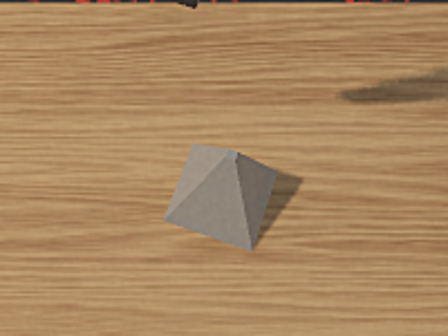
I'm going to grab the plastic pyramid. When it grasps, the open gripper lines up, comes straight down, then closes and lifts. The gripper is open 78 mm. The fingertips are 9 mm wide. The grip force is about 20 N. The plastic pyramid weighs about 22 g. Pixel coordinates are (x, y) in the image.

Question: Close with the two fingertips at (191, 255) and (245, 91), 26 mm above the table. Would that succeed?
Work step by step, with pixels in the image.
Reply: Way in: clear.
The fingers overlap it by 15 mm from their tips.
Width at the pads: 16 mm
Once gripped, the pads press on it about 25° from head-on.
Weight: about 22 g
Center of mass: (223, 185), 3 mm horizontally from the middle of where it's gripped
The pads can hold that.
Answer: Yes
